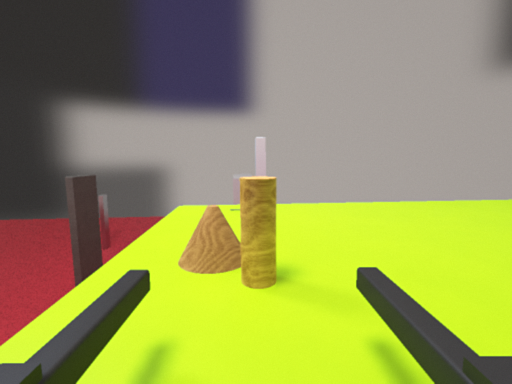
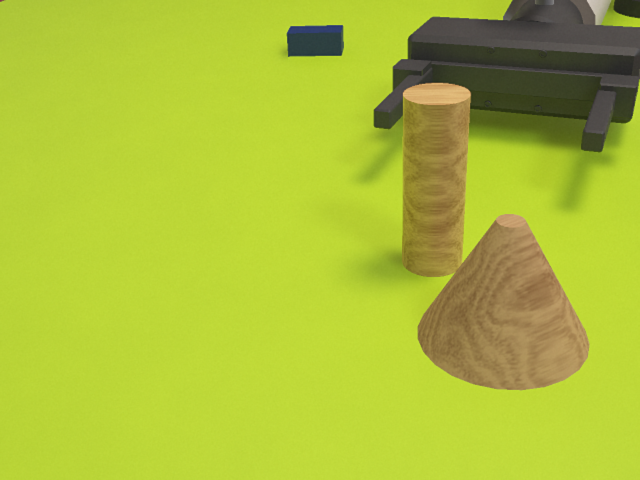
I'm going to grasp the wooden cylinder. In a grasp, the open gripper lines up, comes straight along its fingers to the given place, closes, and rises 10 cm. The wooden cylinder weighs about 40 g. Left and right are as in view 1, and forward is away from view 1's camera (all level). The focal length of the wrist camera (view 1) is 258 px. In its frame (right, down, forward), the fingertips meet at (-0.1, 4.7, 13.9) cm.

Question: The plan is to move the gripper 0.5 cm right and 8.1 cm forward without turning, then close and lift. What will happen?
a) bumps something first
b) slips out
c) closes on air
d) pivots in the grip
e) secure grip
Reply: e

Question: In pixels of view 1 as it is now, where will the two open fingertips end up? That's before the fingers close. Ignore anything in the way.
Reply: (195, 235) and (324, 234)
